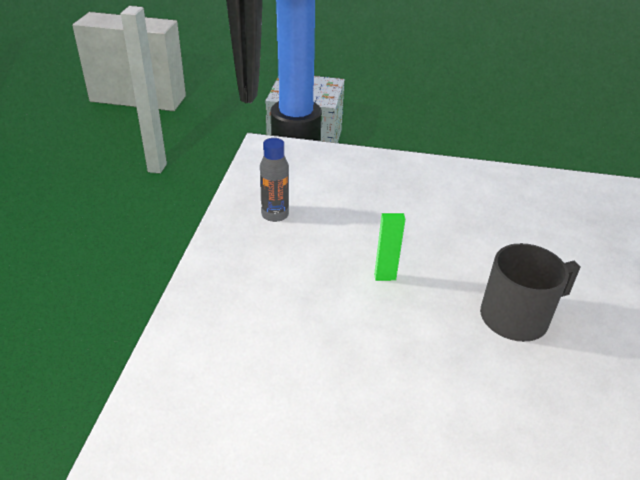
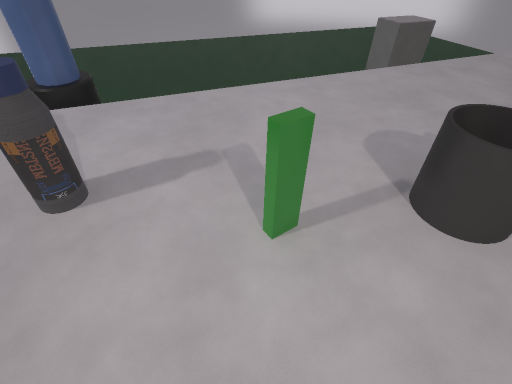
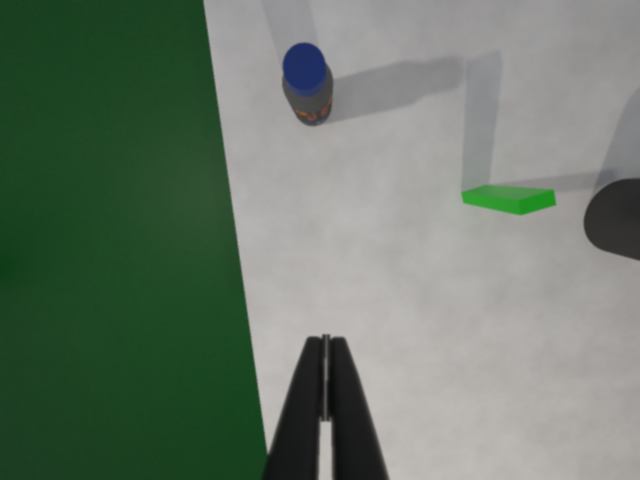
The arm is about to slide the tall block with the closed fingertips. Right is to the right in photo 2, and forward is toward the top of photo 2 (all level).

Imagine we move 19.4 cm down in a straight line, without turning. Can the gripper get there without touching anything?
Yes
